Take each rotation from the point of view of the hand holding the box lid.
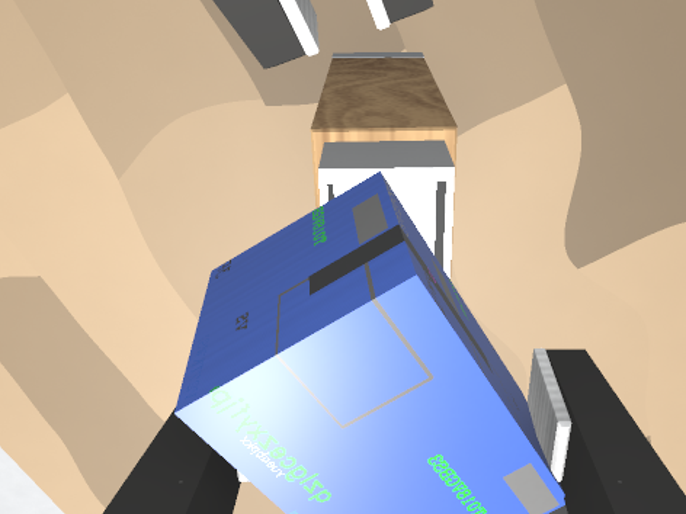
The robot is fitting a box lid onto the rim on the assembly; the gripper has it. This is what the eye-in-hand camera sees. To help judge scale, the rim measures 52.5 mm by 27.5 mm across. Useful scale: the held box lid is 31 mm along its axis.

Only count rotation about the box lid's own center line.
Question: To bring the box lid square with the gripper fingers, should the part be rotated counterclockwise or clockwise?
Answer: clockwise
